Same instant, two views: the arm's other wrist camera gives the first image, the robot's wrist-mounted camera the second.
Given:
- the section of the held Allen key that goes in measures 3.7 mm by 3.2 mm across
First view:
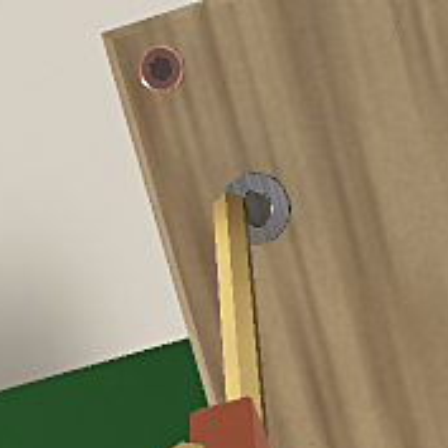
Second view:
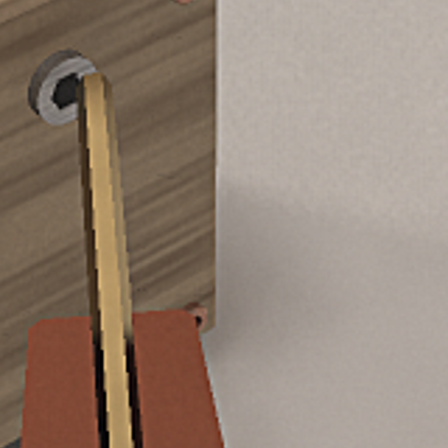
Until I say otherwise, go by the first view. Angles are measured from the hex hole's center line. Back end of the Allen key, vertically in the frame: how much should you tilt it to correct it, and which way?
32°, up
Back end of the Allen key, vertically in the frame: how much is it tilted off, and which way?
32°, down
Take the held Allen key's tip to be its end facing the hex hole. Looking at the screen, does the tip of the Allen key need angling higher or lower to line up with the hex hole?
Lower
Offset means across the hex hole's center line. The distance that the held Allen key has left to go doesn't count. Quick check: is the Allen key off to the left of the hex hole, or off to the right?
It's off to the left.
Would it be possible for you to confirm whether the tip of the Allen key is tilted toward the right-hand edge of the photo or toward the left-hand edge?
It is tilted toward the left-hand edge.
